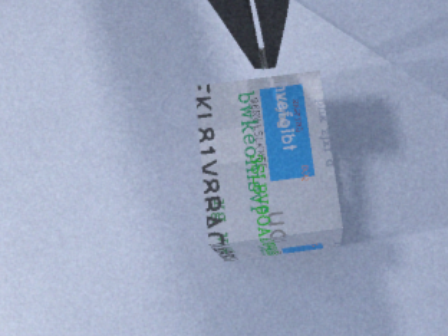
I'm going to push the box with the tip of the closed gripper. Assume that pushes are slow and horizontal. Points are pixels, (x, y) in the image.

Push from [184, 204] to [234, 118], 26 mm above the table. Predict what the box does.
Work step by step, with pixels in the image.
In the image, it goes mostly up.
The center of mass is at [270, 169].
The push's line passes left of the center of mass.
Pushing up, left of the center of mass, turns it clockwise.
Answer: It slides, and turns clockwise by about 25° (seen from above).
